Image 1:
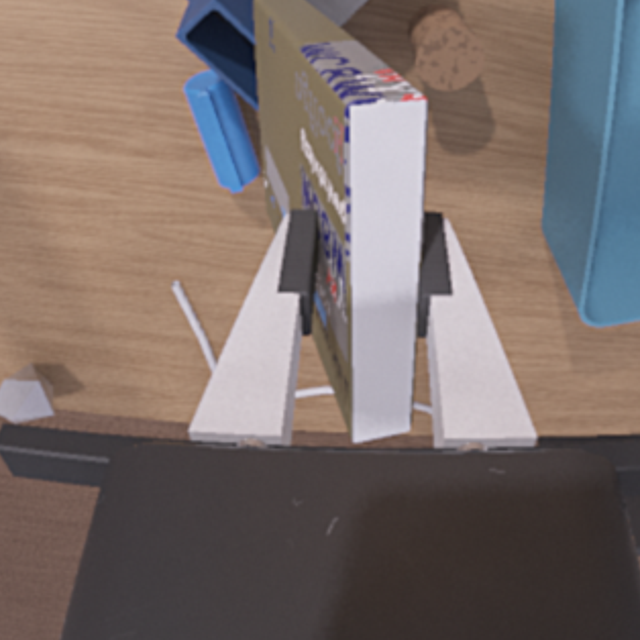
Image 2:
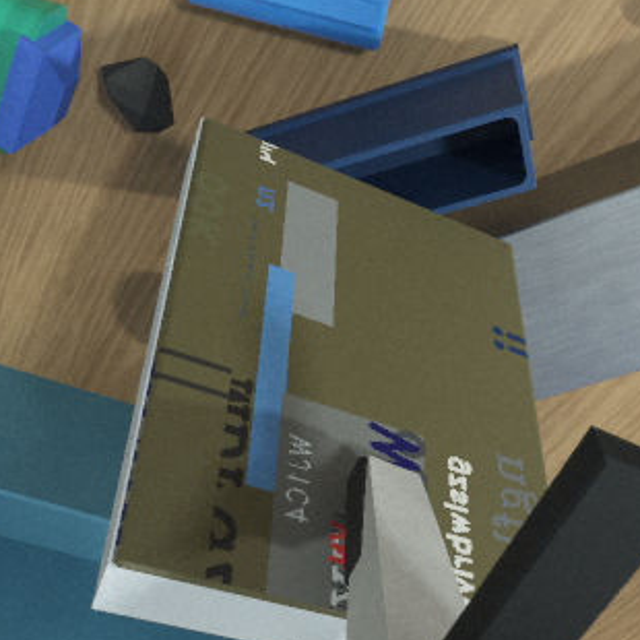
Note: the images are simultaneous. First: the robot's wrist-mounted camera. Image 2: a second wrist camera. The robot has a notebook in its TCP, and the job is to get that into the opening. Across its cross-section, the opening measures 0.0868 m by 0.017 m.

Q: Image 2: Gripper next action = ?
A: Swing the notebook's back end 7° left and 12° toward the camera, pivoting on its leading end. Twist it 42° counterclockwise, as seen from its back end. Then push it straight in.
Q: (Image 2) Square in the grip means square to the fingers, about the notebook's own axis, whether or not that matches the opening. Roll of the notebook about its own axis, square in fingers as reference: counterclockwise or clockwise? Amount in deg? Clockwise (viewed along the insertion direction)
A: Counterclockwise, 1°
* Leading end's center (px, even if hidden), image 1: (280, 107)
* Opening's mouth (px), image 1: (280, 97)
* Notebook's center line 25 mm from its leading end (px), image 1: (293, 130)
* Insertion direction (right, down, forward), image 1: [-0.10, -0.63, 0.77]
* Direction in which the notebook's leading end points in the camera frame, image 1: [-0.28, -0.48, 0.83]
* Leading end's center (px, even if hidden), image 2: (356, 209)
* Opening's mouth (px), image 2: (358, 197)
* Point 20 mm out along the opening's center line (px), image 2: (352, 225)
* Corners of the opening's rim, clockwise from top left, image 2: (198, 210), (516, 114), (528, 183), (222, 268)
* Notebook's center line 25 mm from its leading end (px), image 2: (355, 271)
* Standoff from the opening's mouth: 9 mm
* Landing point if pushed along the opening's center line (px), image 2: (359, 197)
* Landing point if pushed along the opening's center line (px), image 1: (280, 97)
